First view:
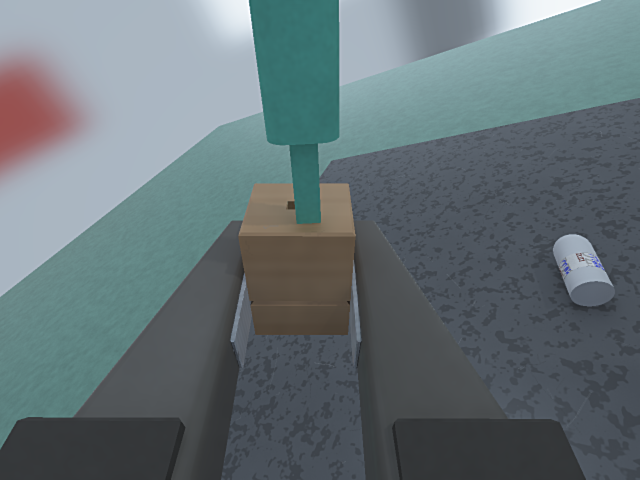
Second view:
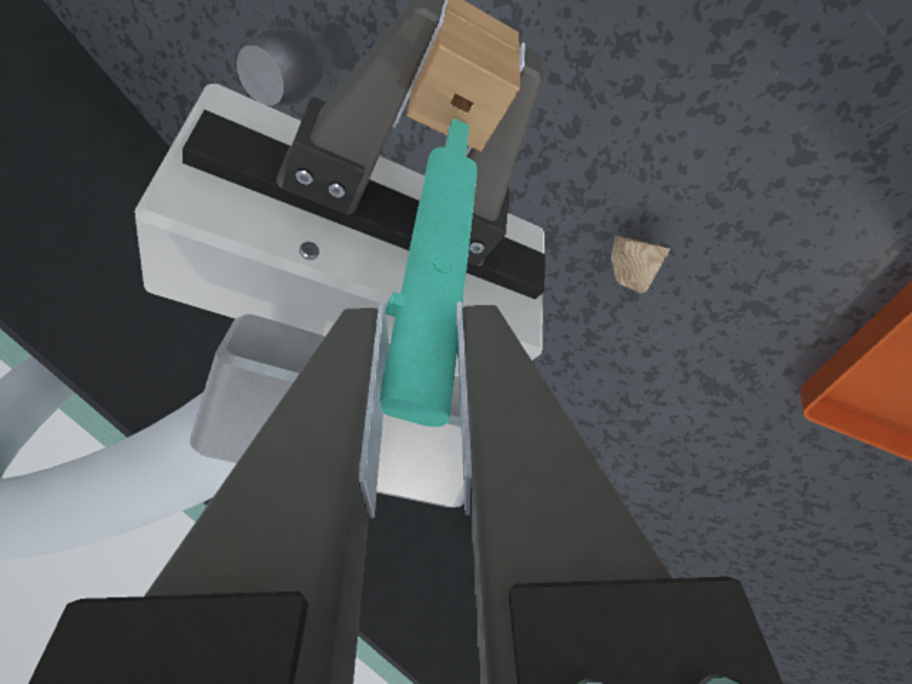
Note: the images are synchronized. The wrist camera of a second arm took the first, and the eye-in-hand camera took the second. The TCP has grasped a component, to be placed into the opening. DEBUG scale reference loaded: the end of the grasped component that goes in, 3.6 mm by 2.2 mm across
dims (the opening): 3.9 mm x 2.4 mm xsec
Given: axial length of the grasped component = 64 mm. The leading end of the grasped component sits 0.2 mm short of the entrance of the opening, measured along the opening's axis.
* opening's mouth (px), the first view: [299, 205]
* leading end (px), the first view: [308, 219]
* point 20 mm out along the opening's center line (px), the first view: [293, 68]
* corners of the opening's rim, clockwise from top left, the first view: [287, 201], [311, 201], [311, 209], [286, 209]
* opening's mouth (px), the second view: [461, 103]
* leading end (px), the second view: [459, 125]
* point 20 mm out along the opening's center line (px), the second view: [455, 168]
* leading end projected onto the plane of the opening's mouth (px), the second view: [459, 125]
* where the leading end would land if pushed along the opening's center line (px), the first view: [308, 220]
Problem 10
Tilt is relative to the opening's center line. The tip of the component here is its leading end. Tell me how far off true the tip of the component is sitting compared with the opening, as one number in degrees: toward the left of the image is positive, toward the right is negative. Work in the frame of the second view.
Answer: -2°
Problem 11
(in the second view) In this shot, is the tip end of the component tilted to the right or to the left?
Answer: It's tilted to the right.
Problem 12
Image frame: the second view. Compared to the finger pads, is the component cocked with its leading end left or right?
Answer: right
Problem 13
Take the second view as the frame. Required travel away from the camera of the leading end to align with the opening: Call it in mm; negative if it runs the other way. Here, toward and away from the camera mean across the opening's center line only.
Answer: -4.5
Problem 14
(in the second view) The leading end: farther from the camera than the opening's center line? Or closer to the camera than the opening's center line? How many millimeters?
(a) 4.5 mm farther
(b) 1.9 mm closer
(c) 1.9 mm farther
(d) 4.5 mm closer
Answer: a
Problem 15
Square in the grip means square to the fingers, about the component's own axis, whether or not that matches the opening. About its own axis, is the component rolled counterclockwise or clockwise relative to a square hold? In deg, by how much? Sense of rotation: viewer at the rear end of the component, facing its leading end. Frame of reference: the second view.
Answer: clockwise, 24°
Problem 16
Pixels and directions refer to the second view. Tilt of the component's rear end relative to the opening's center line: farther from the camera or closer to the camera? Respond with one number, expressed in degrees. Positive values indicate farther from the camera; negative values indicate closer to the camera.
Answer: -1
